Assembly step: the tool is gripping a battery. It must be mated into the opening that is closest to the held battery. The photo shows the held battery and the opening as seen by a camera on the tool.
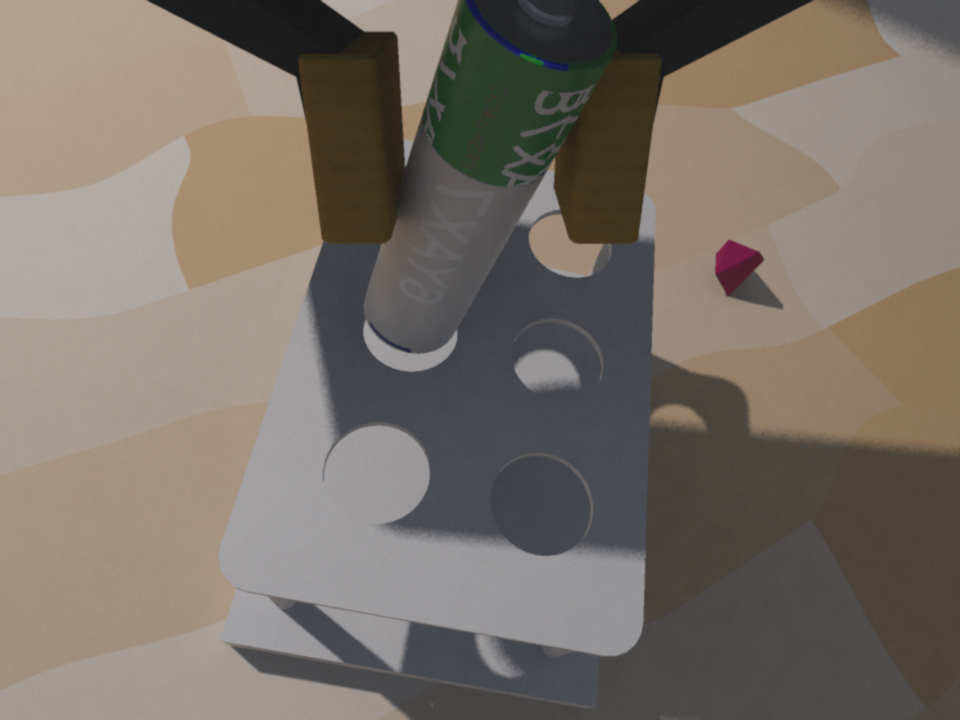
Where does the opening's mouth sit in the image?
[410, 329]
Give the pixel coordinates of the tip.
[411, 312]
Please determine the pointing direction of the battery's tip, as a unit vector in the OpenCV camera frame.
[-0.31, 0.45, 0.84]
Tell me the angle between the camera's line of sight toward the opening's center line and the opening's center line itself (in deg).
30 deg
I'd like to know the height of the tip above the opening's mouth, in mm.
6 mm
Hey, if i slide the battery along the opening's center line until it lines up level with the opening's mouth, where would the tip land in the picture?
[409, 329]
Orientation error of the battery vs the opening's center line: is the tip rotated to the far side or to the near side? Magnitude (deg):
near side, 1 deg
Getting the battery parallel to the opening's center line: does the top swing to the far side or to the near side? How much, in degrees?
near side, 1 deg
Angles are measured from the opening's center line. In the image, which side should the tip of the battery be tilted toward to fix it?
Right
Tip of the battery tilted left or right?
Left
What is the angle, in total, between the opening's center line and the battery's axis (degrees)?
11 deg
